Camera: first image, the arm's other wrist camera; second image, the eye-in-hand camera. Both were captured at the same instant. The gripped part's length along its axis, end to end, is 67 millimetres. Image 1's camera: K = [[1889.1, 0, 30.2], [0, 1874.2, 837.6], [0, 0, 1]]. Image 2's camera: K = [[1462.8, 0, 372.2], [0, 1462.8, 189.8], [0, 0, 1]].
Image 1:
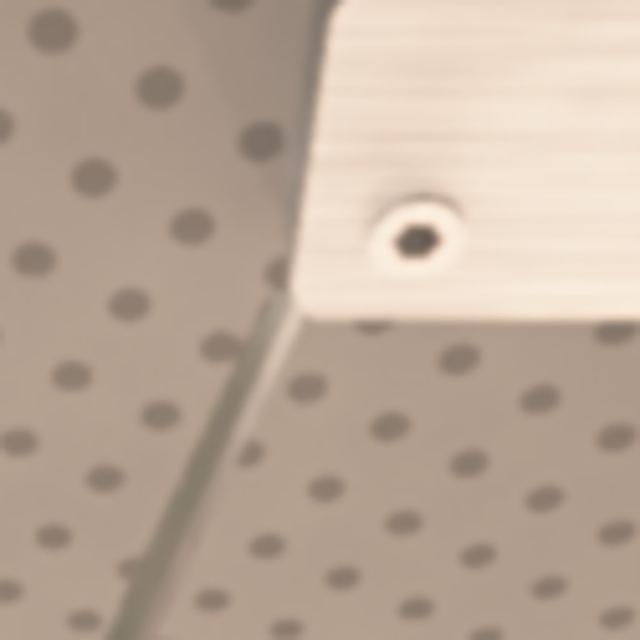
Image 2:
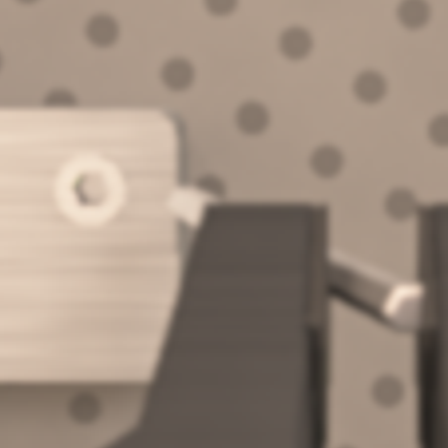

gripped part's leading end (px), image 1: (284, 306)
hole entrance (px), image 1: (417, 242)
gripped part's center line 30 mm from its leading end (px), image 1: (170, 550)
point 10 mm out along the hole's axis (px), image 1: (430, 320)
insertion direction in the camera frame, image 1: [0.00, -0.84, 0.55]
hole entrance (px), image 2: (90, 190)
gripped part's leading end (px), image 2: (183, 201)
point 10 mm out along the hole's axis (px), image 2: (73, 199)
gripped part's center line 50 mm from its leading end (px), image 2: (330, 272)
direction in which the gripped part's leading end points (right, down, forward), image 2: [-0.36, -0.11, 0.93]
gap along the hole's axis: 8.6 mm
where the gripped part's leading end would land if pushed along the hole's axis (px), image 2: (192, 193)
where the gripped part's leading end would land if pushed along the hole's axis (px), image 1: (277, 239)
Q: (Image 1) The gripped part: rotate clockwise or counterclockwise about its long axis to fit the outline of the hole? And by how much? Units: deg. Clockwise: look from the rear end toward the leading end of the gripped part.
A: Can't tell exactly from this view: probably between 27° clockwise and 4° counterclockwise. A closer look or another angle would help.
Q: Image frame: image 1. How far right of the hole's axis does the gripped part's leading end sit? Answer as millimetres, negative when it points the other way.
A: -11.8
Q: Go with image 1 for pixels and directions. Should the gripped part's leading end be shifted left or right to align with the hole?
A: right
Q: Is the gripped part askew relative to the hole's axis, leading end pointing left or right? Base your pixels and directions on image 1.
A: right
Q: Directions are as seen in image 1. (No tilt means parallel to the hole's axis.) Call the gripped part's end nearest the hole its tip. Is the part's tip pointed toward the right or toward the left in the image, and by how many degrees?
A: Toward the right, 20°
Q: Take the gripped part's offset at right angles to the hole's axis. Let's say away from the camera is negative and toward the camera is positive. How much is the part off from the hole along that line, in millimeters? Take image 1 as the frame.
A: +3.3 mm
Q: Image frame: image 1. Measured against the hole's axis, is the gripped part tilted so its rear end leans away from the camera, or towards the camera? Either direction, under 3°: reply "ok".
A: towards
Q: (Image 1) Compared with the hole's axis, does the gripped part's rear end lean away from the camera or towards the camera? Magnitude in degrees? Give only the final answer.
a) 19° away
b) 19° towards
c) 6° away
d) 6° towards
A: d
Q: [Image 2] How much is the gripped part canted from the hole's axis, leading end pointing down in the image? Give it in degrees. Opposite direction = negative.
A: -1
